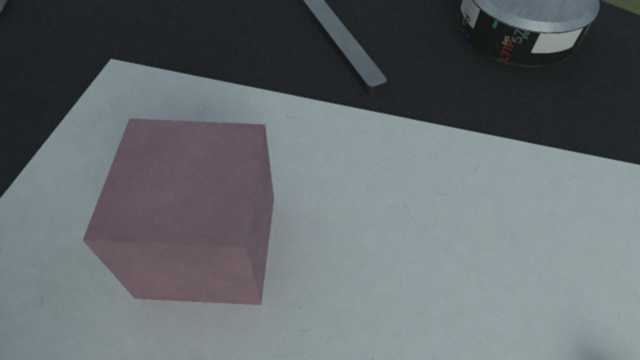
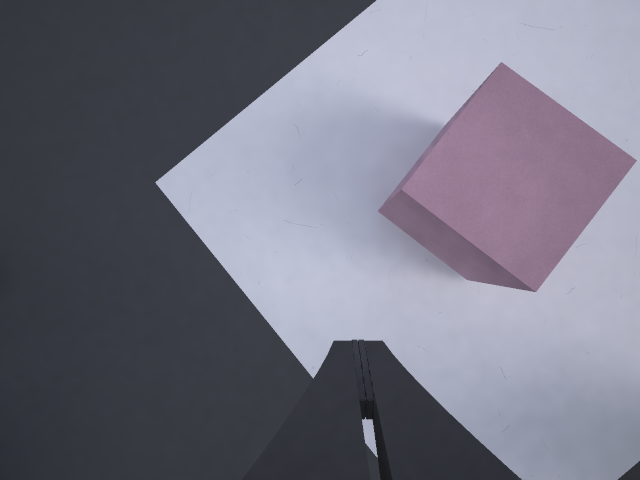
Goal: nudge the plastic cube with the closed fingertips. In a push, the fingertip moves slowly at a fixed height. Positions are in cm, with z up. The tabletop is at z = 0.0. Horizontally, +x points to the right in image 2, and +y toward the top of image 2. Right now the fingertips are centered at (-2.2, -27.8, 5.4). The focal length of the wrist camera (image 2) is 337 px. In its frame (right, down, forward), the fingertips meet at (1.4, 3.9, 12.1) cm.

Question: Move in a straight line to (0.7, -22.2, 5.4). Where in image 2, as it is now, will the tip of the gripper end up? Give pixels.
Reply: (436, 193)

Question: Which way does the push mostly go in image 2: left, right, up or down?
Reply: up

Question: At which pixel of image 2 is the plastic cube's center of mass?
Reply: (480, 190)

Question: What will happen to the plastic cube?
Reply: It slides, and turns clockwise by about 15° (seen from above).

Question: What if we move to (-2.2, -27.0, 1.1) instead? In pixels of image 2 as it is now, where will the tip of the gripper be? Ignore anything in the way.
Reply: (350, 307)

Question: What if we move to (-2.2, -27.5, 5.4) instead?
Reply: (357, 340)
